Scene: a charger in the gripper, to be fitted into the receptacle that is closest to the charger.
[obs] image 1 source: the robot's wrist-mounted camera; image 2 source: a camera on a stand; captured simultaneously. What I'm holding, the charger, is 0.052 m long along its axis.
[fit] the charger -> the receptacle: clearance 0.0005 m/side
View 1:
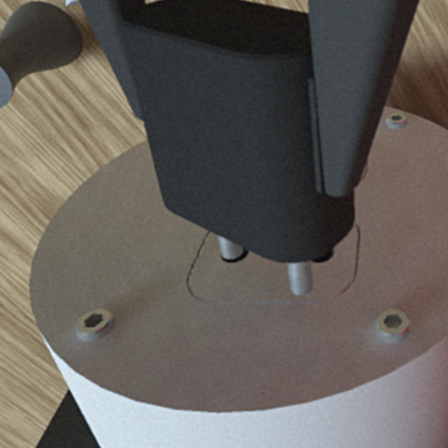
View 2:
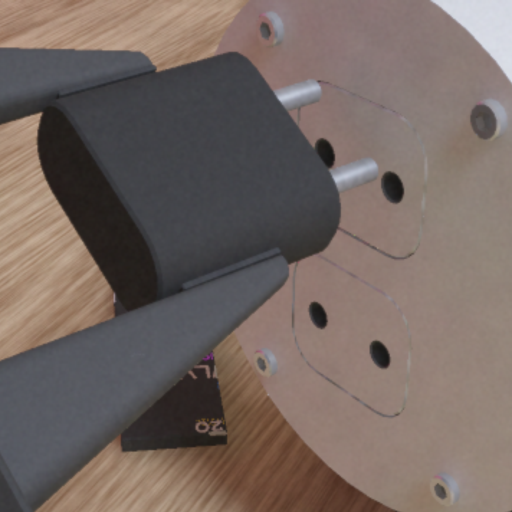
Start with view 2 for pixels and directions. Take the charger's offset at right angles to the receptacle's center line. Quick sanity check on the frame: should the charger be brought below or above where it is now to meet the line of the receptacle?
Below

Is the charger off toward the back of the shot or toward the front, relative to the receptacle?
Toward the front

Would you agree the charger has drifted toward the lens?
Yes

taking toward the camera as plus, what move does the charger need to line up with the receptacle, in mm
-4.8 mm

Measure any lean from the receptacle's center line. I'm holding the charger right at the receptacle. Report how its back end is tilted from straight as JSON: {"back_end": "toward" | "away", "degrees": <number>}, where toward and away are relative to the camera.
{"back_end": "away", "degrees": 2.2}

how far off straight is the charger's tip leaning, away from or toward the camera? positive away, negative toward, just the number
-2.2°

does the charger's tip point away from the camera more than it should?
no

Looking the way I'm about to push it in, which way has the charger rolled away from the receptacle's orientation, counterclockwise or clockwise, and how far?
Clockwise, 30.8°.
